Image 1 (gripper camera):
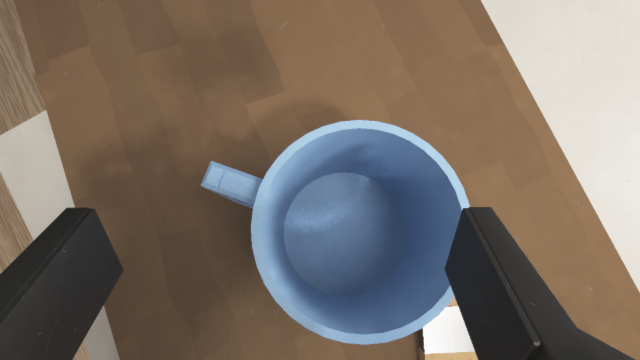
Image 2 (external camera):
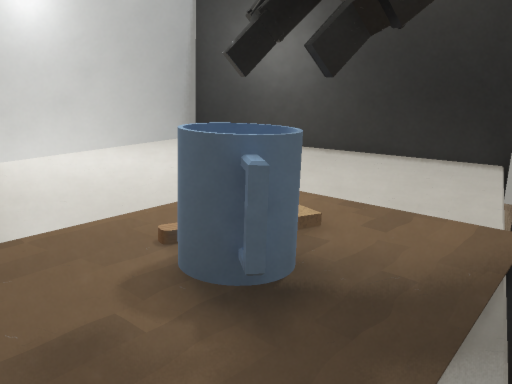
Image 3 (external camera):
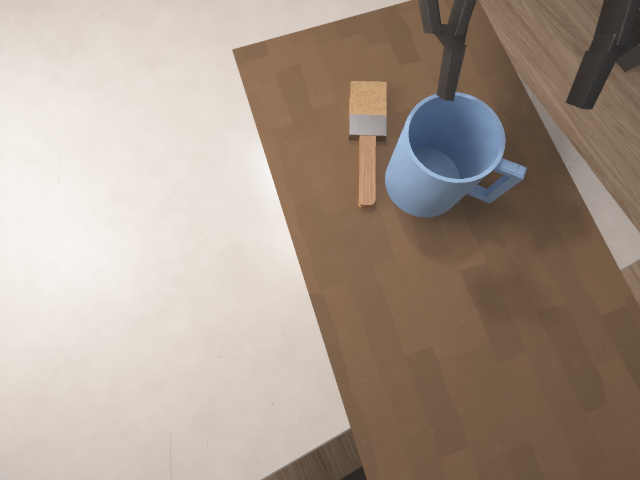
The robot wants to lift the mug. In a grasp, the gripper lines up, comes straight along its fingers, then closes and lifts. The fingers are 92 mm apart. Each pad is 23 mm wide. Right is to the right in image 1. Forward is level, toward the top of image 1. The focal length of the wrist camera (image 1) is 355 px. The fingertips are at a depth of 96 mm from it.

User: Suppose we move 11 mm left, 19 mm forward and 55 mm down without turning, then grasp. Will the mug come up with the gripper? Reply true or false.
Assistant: true

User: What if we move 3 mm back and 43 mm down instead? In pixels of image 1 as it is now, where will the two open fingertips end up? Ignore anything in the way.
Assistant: (174, 249) and (411, 248)

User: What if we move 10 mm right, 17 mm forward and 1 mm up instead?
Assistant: (152, 178) and (488, 178)

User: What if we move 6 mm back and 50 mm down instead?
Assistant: (180, 257) and (408, 256)
